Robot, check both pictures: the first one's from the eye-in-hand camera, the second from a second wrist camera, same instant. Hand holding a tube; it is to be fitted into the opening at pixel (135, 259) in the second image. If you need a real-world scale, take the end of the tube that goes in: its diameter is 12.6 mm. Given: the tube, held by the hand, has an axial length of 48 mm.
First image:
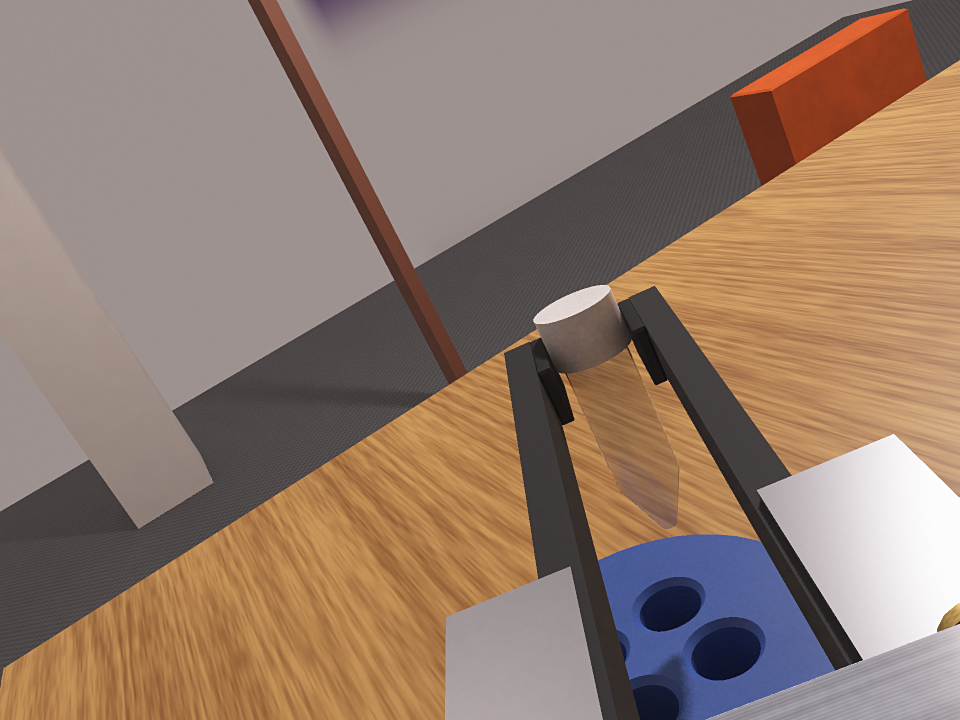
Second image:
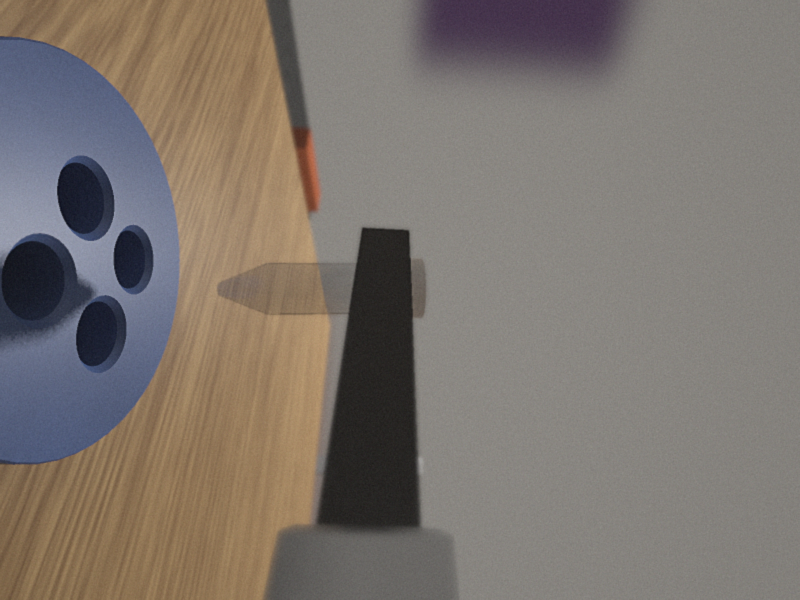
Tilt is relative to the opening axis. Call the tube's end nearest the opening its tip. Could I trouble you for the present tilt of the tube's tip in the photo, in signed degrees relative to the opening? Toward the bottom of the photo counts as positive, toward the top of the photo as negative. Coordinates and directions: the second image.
+2.4°
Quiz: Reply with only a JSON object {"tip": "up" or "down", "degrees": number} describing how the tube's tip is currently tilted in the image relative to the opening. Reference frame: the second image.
{"tip": "down", "degrees": 2.4}
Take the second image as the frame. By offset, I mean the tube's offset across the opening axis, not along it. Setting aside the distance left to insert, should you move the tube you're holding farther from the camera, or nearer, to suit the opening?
Nearer
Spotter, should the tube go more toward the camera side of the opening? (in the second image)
Yes
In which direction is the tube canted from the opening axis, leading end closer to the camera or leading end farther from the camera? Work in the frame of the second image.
Closer
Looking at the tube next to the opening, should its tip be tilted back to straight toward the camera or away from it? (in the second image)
Its tip should be tilted back away from the camera.
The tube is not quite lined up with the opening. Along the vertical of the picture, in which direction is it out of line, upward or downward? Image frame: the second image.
Downward
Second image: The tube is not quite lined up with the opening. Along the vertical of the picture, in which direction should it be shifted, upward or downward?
Upward
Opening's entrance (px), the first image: (667, 603)
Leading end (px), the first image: (669, 524)
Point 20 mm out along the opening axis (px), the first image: (631, 526)
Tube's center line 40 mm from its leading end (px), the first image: (589, 345)
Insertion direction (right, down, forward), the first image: [0.42, 0.84, 0.34]
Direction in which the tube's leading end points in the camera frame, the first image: [0.42, 0.87, 0.26]
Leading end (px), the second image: (219, 289)
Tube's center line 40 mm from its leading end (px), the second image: (387, 288)
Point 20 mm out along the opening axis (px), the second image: (225, 263)
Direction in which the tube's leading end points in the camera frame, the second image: [-0.99, 0.01, -0.11]
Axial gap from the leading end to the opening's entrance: 17.4 mm
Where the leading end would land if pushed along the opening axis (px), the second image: (143, 286)
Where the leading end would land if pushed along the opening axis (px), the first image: (700, 591)
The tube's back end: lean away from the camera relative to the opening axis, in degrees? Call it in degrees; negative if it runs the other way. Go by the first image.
4.6
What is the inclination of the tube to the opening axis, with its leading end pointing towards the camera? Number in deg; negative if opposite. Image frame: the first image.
4.6
